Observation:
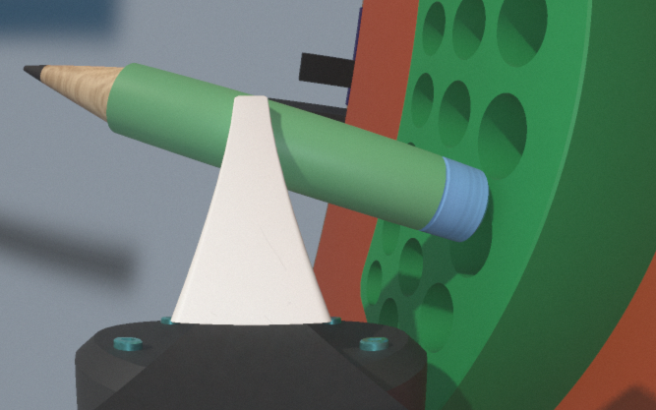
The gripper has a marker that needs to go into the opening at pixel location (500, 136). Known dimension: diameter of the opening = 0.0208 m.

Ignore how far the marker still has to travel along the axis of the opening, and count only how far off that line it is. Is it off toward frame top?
No
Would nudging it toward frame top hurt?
No
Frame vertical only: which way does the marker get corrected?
Toward the top
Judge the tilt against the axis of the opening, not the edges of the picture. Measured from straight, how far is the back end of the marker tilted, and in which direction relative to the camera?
4°, away from the camera
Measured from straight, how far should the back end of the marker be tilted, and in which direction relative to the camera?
4°, toward the camera
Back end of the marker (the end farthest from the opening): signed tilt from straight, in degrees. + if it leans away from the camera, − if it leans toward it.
4°
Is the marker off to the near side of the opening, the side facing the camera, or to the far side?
far
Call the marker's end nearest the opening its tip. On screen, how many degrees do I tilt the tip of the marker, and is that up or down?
10°, up
